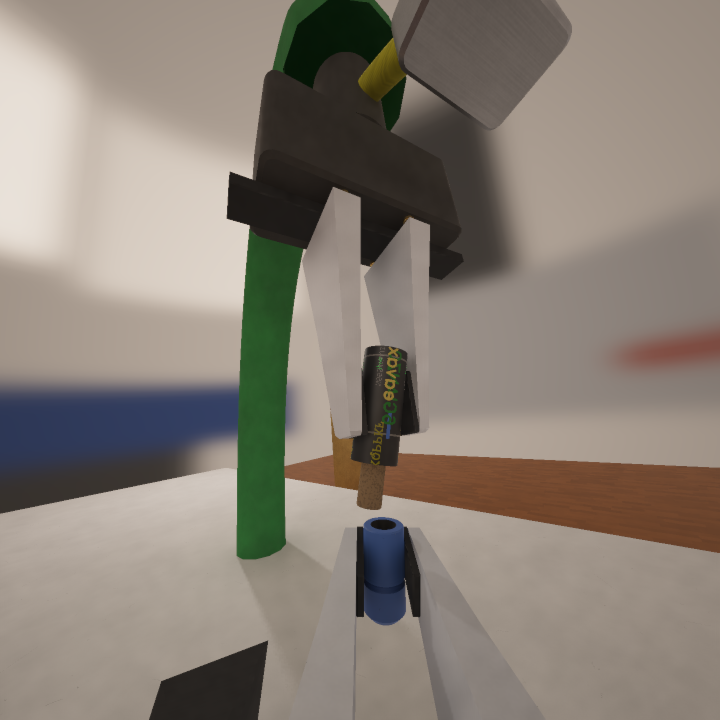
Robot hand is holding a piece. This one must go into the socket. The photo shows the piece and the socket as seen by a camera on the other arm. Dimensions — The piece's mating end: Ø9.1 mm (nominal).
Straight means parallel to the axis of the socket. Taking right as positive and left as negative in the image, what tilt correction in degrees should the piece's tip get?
7°

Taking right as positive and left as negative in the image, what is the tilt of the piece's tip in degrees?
-7°

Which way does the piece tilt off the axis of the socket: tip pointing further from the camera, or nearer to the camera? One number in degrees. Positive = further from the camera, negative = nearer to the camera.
-4
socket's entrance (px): (383, 524)
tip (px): (368, 506)
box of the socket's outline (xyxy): [370, 519, 396, 529]
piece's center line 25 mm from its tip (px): (376, 434)
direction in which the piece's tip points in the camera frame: [-0.13, 0.96, -0.25]
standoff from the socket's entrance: 7.1 mm
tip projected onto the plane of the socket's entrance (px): (368, 527)
